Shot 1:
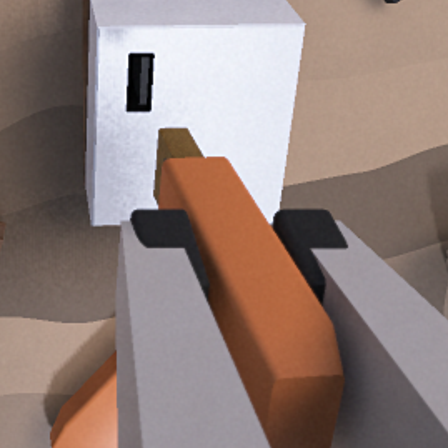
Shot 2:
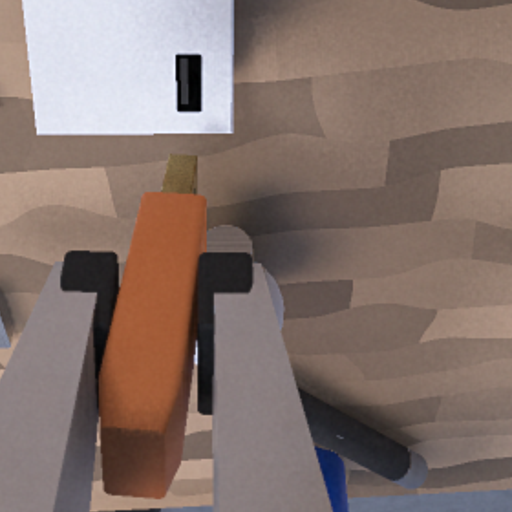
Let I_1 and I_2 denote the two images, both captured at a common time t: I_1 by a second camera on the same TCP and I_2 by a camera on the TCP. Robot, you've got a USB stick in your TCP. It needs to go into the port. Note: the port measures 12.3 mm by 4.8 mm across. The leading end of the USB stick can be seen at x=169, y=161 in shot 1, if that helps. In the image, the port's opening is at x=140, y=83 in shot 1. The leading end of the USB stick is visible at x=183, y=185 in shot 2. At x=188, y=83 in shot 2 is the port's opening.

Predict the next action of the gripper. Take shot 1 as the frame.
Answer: Tilt the USB stick's tail end 5° to the left, pivoting on its leading end. Move the USB stick 1 mm to the left and 1 mm further from the camera. Then push it straight in.

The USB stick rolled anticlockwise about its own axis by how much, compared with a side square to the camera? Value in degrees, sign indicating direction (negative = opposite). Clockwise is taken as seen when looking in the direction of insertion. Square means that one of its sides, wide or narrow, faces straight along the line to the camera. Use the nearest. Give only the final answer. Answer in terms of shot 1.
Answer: -28
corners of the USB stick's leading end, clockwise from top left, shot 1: x=158, y=127, x=187, y=126, x=180, y=194, x=152, y=195
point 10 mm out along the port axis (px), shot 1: x=147, y=106
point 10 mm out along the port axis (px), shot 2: x=188, y=110
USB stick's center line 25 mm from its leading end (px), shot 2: x=164, y=291
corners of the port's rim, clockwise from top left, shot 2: x=175, y=54, x=201, y=53, x=202, y=112, x=176, y=112
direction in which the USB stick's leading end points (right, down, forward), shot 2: [0.09, -0.51, 0.85]
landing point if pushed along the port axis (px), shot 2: x=186, y=89
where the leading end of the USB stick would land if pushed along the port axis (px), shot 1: x=143, y=76

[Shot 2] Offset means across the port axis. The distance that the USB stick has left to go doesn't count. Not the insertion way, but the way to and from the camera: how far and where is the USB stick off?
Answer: 1 mm too far from the camera

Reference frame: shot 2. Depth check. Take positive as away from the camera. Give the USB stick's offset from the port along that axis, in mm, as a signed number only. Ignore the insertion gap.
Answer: +1
